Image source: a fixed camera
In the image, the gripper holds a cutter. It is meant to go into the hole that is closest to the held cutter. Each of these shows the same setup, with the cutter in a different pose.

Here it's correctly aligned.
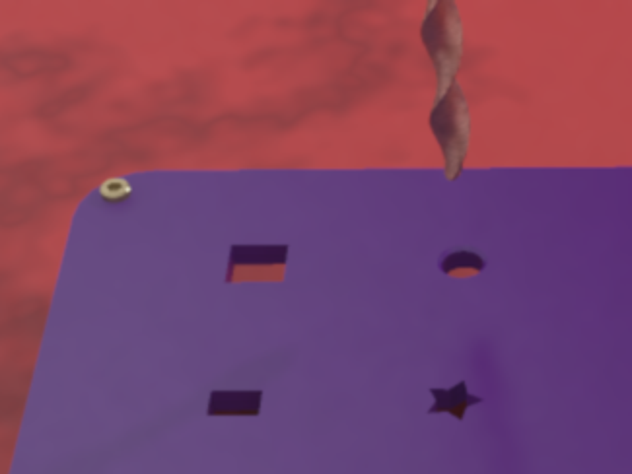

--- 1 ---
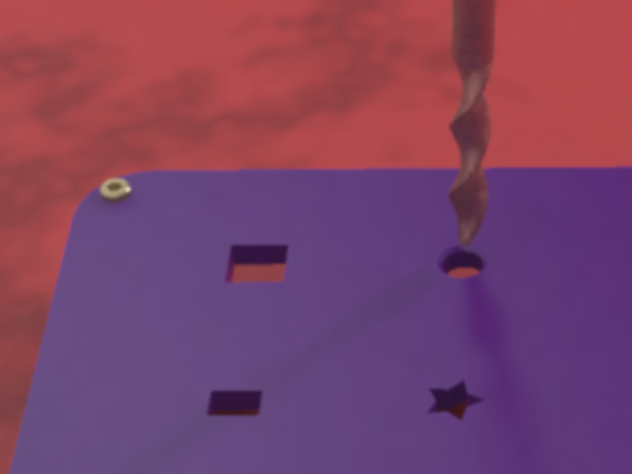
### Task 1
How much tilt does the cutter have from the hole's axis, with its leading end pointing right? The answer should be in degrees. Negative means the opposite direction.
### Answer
-4.4
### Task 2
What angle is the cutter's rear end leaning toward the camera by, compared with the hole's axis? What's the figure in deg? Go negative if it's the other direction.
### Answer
11.3
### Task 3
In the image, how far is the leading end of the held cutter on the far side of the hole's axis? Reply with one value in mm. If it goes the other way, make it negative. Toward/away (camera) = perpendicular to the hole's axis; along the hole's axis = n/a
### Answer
1.5
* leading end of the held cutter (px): [466, 231]

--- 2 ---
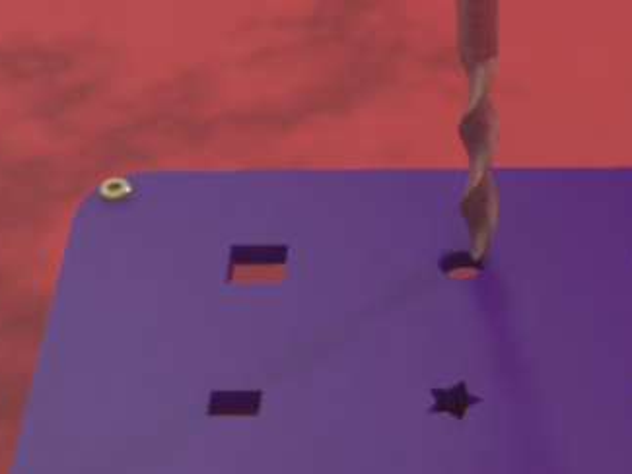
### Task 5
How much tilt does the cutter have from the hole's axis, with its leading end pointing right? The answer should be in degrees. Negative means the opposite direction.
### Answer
-3.1
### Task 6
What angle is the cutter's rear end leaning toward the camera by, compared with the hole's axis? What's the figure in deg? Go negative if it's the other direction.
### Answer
3.8
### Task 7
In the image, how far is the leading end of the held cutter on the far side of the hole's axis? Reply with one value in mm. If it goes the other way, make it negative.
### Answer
2.5
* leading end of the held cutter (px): [479, 246]

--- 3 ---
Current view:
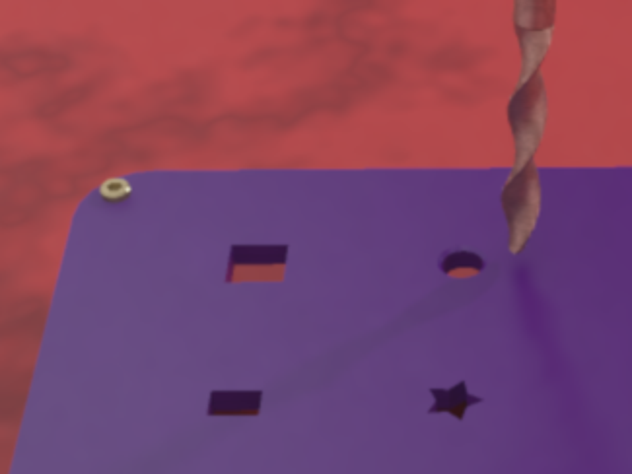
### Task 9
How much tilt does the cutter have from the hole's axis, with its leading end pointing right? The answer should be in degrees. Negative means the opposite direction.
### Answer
-6.7
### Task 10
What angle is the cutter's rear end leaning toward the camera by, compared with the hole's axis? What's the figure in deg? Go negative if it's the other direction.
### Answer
-4.7
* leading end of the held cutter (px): [517, 242]

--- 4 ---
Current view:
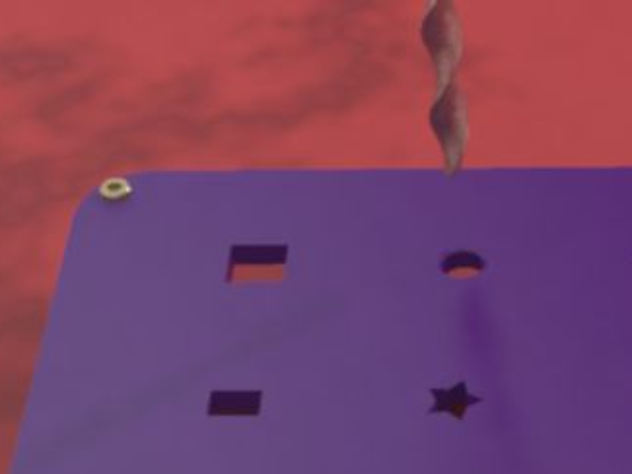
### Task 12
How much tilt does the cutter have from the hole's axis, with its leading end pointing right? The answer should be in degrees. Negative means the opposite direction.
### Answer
0.0
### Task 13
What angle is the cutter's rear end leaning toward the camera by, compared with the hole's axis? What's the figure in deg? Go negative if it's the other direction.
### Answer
0.0
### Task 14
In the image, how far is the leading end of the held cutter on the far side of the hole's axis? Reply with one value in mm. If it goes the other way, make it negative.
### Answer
6.2
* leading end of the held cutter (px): [452, 164]

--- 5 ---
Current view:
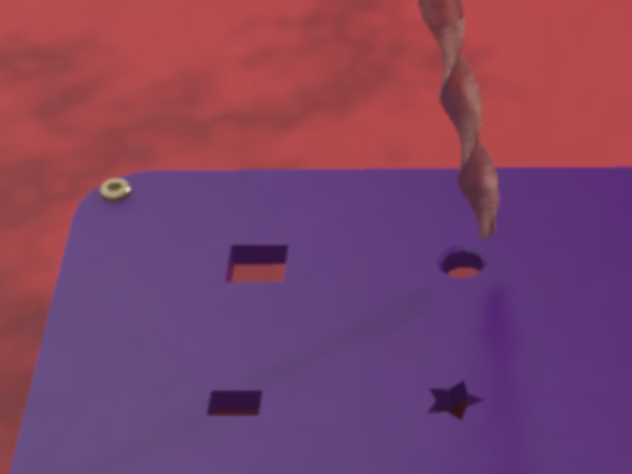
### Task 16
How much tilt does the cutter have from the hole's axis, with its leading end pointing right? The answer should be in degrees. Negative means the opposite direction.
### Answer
5.7
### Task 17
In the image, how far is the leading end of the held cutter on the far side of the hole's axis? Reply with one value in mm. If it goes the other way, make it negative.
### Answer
-0.7
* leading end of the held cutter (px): [487, 226]

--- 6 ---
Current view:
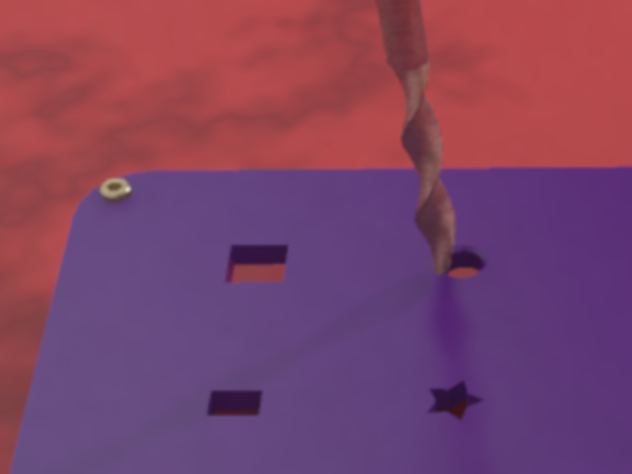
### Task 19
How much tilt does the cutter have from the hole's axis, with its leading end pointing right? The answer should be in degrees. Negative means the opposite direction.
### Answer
2.9
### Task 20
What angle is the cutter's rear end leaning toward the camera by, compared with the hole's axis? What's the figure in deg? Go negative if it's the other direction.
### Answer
1.9
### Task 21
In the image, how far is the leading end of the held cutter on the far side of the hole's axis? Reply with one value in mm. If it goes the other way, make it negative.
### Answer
-2.4
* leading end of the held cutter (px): [442, 262]
